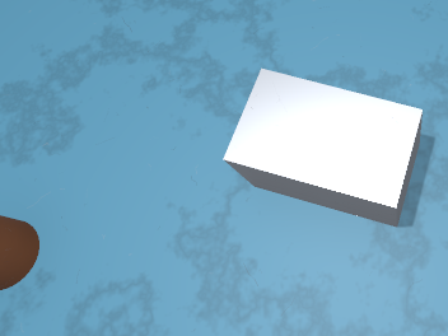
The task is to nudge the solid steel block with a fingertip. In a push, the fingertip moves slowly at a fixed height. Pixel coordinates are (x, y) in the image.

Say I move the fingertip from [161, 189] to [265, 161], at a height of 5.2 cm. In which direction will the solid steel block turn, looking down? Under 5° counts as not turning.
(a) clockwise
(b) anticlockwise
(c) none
c
